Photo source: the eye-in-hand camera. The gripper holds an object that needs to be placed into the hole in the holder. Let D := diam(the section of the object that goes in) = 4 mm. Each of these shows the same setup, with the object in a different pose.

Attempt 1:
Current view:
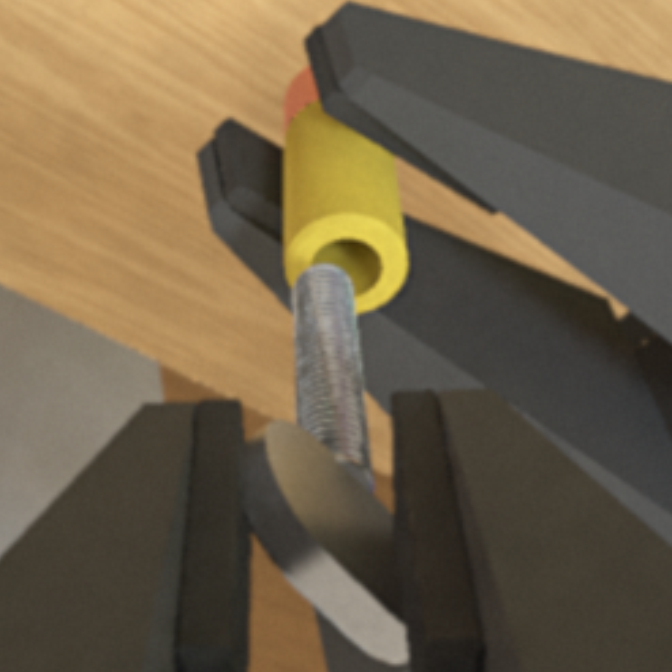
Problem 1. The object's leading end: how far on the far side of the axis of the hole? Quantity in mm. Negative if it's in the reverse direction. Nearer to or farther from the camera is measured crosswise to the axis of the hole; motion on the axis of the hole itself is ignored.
-2

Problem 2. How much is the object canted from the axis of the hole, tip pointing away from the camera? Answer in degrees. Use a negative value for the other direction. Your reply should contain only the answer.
9
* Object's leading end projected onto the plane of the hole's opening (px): (320, 245)
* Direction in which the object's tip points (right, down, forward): [0.05, -0.45, 0.89]

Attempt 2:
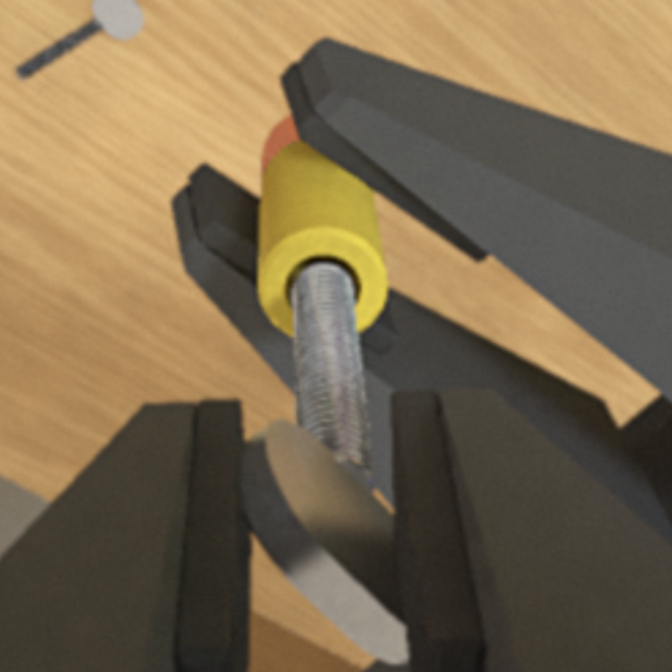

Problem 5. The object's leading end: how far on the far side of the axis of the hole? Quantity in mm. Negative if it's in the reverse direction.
0

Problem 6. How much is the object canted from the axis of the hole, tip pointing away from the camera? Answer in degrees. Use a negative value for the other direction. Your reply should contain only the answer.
0
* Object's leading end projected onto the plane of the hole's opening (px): (322, 289)
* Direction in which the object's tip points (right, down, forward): [0.05, -0.45, 0.89]

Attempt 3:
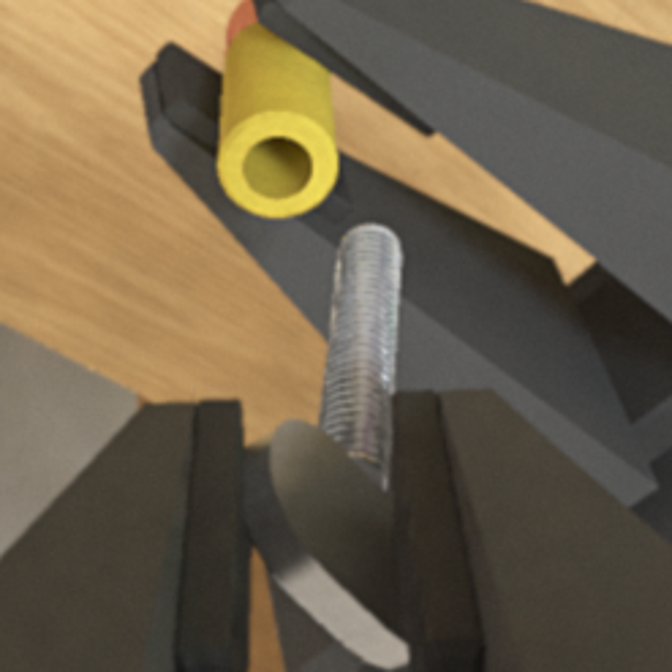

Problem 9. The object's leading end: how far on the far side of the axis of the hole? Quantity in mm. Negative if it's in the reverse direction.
1
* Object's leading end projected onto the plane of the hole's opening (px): (361, 171)
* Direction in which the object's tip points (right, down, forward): [0.15, -0.55, 0.82]

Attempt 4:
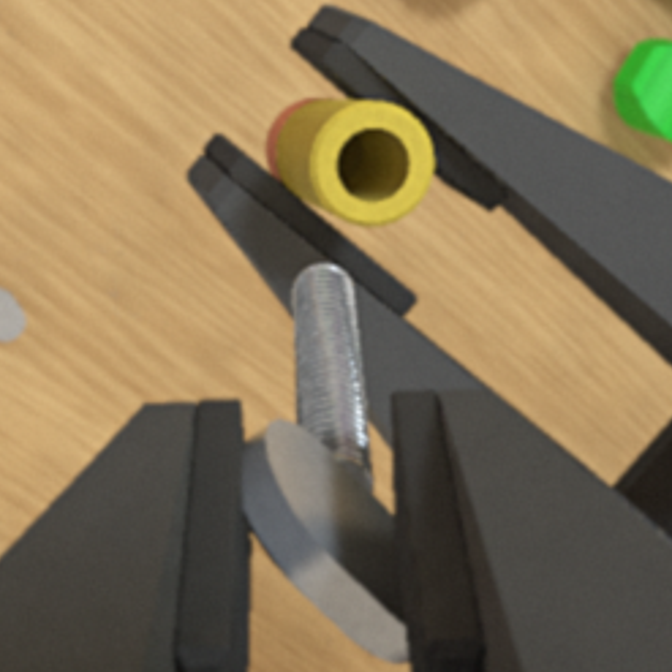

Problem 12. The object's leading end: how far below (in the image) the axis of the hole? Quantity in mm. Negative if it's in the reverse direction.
8

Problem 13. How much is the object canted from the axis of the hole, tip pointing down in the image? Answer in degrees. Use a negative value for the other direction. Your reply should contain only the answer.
-18
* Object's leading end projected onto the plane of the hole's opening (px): (314, 282)
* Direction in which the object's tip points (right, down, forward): [0.05, -0.45, 0.89]

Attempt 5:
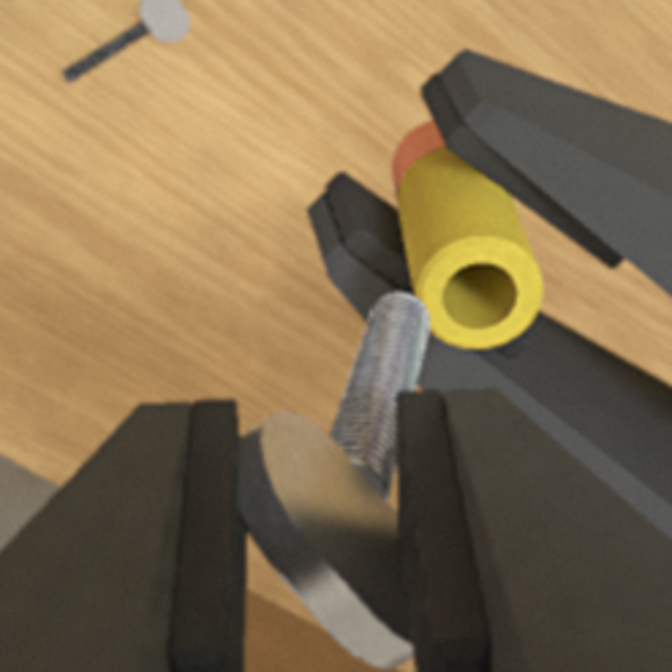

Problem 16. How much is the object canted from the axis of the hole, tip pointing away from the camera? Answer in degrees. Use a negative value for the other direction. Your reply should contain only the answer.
7
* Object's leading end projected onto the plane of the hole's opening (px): (396, 296)
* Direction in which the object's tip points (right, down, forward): [0.24, -0.37, 0.90]

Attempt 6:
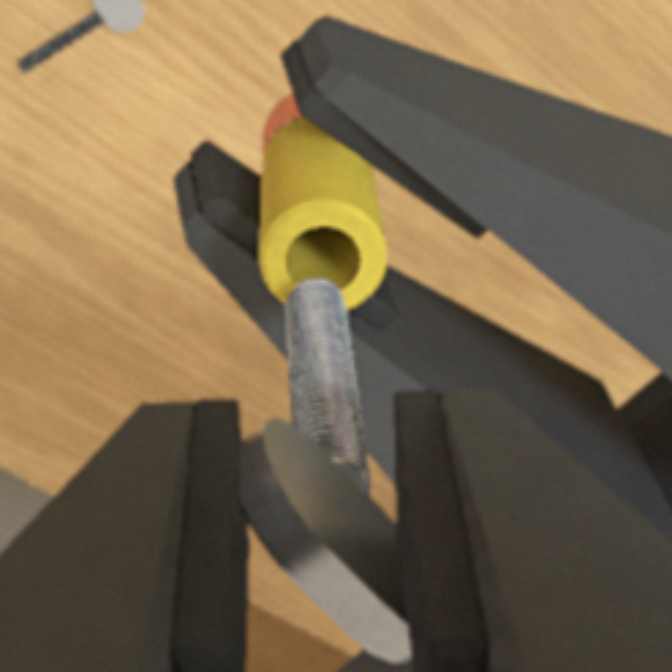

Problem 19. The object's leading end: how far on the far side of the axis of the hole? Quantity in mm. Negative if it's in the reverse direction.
2

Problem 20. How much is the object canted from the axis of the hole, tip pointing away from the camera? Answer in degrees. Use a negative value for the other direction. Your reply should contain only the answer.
2
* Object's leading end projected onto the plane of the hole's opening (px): (314, 288)
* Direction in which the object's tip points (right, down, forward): [0.04, -0.41, 0.91]

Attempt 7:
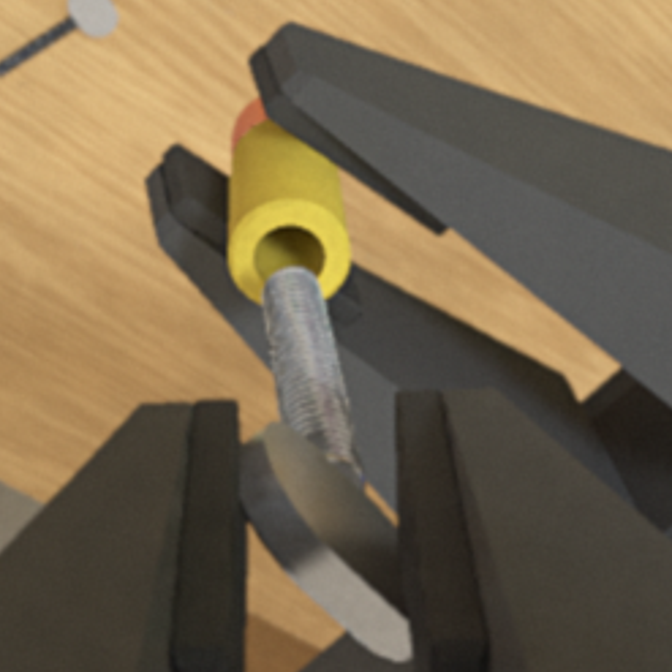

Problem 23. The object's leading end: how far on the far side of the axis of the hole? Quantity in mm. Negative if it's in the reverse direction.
0

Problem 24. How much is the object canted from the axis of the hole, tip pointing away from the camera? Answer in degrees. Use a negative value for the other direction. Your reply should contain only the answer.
0
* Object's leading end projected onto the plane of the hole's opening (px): (289, 257)
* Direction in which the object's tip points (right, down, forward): [-0.02, -0.44, 0.90]

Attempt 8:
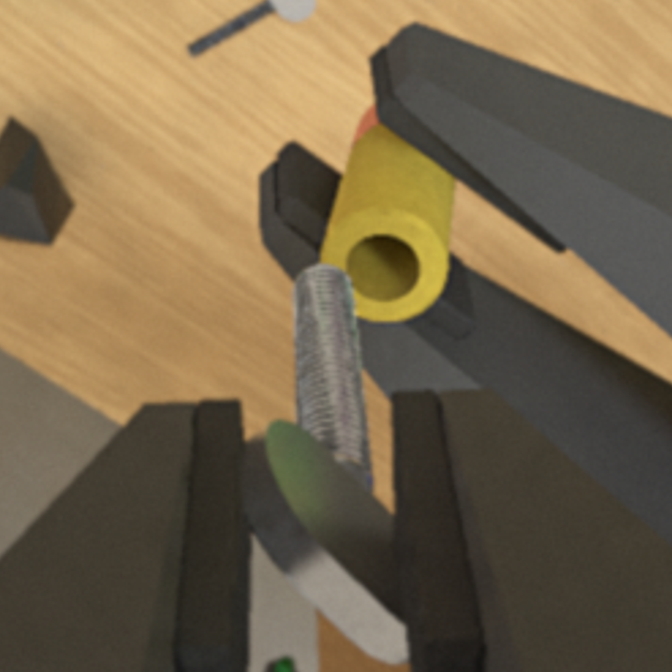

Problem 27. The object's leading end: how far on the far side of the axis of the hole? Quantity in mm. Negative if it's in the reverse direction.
1

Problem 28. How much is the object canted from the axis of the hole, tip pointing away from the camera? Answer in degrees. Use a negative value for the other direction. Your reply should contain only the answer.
2
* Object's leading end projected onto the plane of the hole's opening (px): (328, 269)
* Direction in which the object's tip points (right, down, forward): [0.05, -0.45, 0.89]
